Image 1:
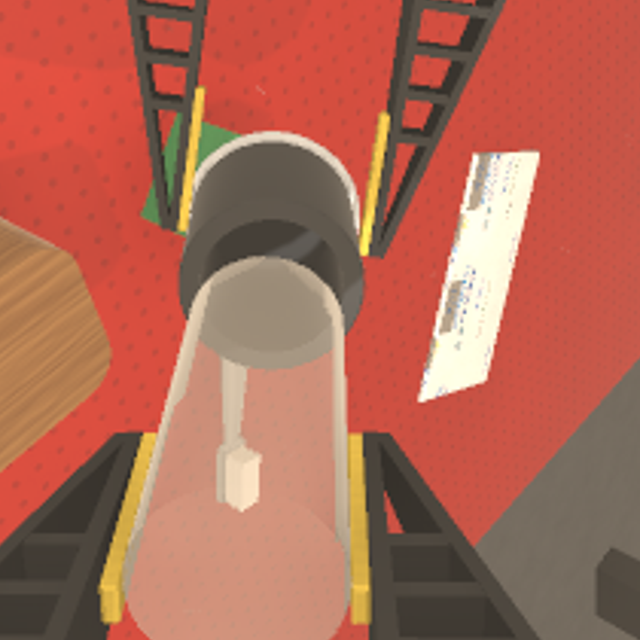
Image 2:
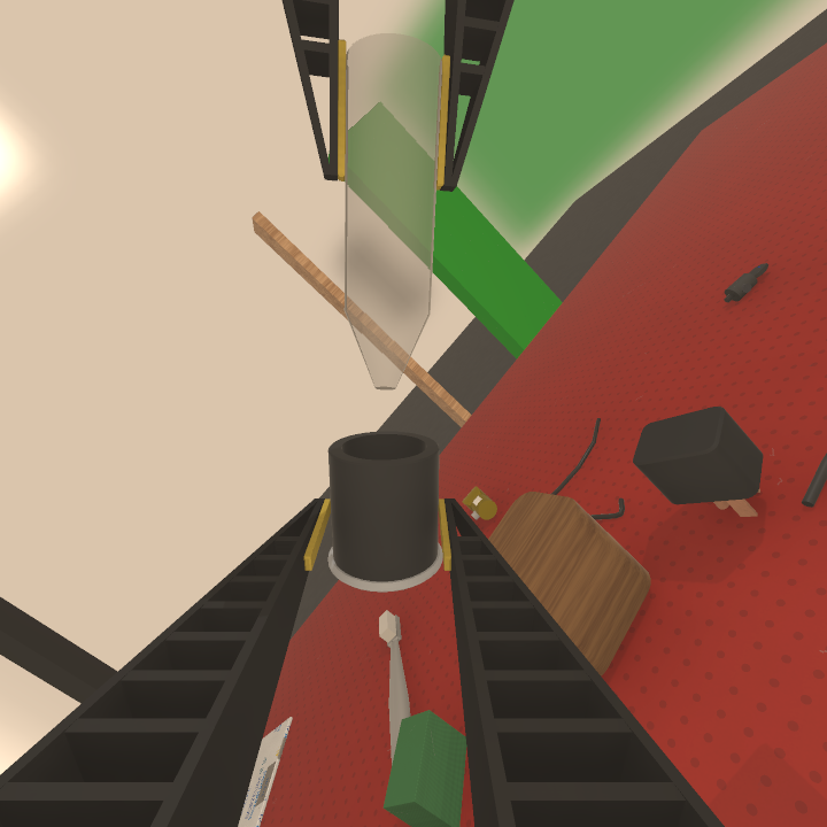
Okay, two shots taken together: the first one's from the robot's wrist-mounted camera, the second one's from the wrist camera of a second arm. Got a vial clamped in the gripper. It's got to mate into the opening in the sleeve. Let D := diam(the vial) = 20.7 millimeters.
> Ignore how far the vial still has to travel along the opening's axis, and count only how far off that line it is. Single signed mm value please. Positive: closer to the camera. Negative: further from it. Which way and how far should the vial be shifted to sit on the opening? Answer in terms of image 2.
-10
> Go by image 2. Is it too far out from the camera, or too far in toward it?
Too far in toward the camera, 10 mm.
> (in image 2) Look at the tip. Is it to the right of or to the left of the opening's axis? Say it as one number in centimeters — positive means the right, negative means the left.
0.1
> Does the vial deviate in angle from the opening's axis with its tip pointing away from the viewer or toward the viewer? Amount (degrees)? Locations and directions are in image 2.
0.5° toward
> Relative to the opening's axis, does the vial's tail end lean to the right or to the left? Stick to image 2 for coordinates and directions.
right
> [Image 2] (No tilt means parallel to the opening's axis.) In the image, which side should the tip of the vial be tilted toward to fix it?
Right
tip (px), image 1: (272, 273)
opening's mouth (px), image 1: (271, 287)
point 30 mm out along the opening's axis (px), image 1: (270, 372)
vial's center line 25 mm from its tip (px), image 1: (263, 350)
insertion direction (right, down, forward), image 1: [-0.02, -0.34, 0.94]
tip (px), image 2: (385, 388)
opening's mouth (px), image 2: (384, 445)
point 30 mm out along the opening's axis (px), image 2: (382, 339)
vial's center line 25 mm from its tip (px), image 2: (388, 285)
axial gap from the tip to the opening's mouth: 1.8 cm
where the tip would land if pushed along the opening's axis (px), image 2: (386, 457)
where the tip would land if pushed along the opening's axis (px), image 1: (272, 229)
